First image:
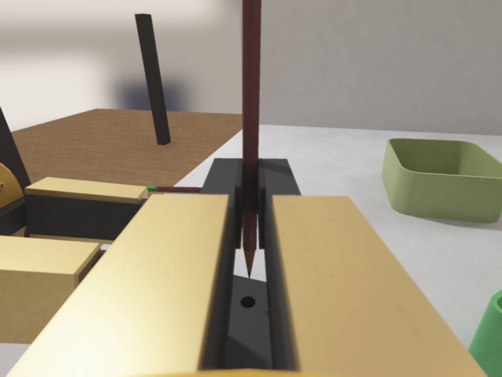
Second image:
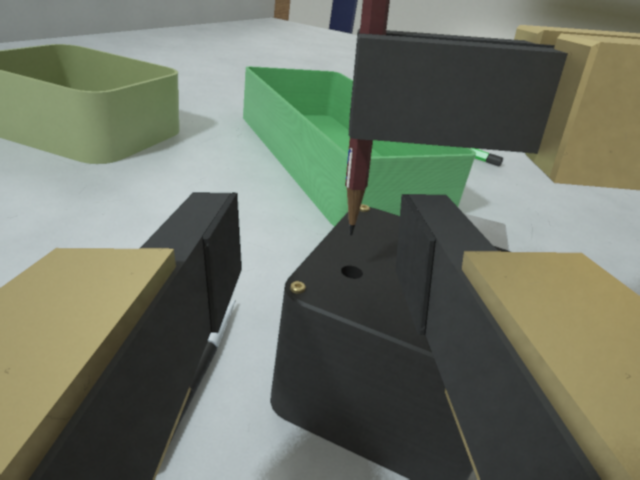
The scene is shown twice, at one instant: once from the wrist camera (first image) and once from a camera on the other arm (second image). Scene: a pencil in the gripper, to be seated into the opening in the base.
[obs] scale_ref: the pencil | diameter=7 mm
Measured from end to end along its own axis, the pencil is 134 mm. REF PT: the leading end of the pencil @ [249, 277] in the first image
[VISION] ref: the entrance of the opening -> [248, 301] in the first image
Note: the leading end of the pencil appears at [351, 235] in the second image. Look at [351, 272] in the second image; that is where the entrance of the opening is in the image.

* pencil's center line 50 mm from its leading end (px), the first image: [250, 181]
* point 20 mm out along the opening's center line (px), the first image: [246, 271]
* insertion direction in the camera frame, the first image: [0.03, 0.90, 0.44]
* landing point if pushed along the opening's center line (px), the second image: [344, 268]
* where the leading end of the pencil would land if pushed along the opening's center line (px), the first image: [250, 297]
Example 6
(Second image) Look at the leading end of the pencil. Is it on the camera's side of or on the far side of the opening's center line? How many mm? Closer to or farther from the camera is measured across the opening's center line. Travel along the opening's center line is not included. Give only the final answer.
far side, 0.8 mm
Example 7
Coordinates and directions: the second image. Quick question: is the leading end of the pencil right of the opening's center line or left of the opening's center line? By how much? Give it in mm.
left, 2.8 mm
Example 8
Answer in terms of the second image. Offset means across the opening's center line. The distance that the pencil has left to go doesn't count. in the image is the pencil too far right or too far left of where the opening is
too far left
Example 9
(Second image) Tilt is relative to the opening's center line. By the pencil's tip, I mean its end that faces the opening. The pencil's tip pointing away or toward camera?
toward
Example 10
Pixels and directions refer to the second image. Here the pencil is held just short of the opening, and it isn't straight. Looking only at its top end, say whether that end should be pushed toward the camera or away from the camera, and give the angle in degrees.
Toward the camera, 2°
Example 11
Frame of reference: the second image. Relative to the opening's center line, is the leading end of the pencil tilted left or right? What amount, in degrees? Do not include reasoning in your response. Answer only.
right, 5°
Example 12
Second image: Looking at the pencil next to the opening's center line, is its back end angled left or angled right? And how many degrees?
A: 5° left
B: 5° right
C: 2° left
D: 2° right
A
